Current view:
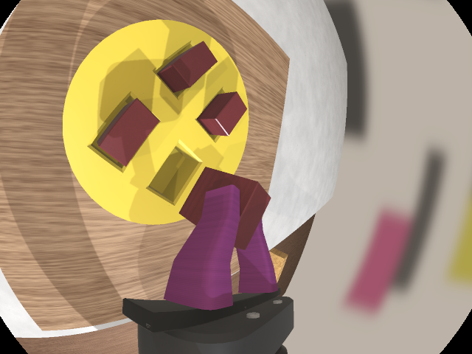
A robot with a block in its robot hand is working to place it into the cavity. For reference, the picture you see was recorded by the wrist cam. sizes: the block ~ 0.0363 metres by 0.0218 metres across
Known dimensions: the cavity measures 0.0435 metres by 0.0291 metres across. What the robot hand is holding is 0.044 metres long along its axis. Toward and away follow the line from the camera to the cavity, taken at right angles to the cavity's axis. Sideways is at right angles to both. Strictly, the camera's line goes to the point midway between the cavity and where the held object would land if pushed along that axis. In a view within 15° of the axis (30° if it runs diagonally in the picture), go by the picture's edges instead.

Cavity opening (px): (176, 173)
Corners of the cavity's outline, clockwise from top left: (179, 142), (200, 162), (174, 203), (148, 187)
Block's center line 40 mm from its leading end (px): (245, 216)
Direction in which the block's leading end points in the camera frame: [-0.75, -0.20, 0.63]
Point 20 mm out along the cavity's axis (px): (188, 179)
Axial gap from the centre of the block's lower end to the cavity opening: 33 mm
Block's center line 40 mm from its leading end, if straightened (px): (244, 217)
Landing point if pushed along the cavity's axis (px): (178, 183)

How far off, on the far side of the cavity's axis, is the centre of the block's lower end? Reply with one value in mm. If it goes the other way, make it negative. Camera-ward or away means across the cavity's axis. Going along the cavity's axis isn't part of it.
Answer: 6

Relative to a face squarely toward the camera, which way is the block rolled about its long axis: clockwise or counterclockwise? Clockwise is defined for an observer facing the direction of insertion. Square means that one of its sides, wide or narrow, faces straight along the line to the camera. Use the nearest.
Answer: Clockwise

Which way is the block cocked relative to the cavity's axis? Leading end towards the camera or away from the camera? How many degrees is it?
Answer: Towards, 1 degree

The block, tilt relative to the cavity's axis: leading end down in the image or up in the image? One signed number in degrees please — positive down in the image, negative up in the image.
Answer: 1

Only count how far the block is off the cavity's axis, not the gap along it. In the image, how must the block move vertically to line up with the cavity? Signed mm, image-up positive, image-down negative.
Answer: +6 mm
